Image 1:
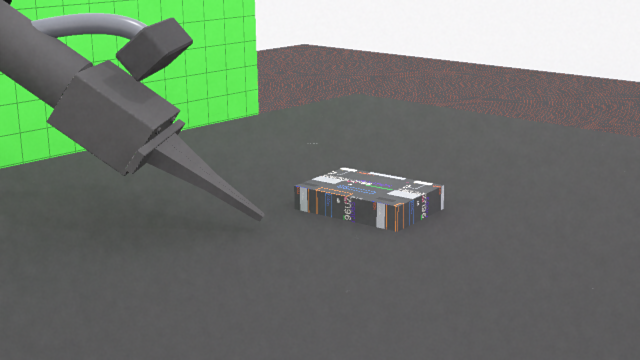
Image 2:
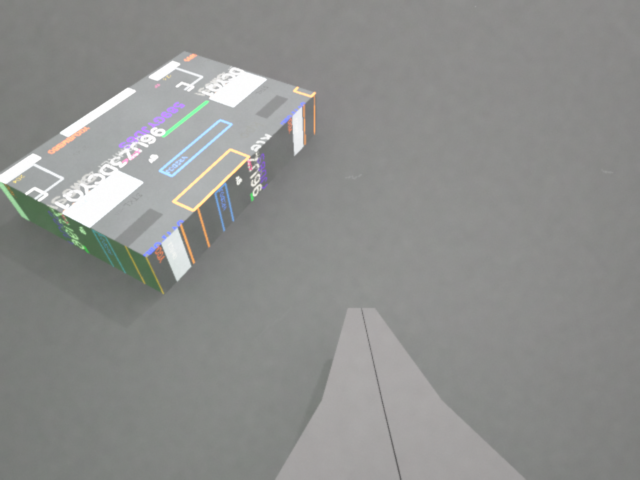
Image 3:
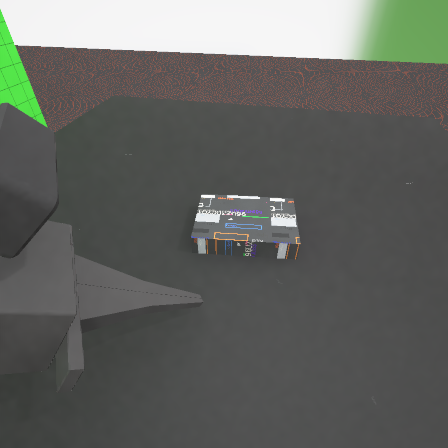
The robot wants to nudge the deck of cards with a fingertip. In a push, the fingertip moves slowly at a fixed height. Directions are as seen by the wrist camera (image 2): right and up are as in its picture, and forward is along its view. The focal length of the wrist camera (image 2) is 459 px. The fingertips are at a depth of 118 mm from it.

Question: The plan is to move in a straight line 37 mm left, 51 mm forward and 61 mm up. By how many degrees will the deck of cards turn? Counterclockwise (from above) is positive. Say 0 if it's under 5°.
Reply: 22
